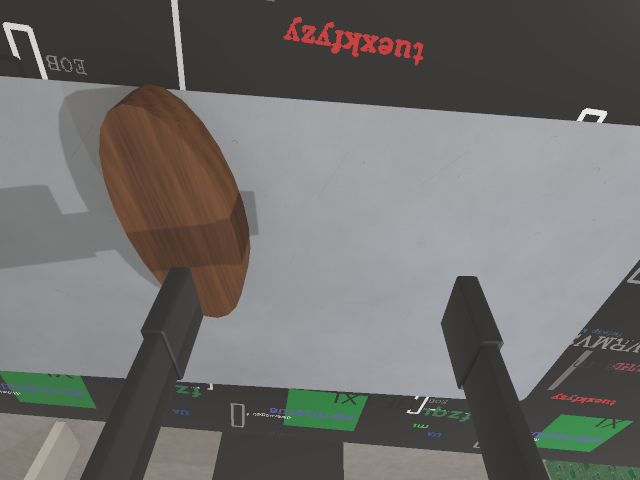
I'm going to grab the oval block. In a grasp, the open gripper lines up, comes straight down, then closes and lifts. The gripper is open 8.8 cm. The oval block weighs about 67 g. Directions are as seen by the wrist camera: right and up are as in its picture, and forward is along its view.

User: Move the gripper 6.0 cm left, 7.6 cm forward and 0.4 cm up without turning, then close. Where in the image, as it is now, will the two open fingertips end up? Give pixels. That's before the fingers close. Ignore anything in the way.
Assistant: [133, 265] and [292, 270]

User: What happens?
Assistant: It's held firmly, and lifts cleanly.
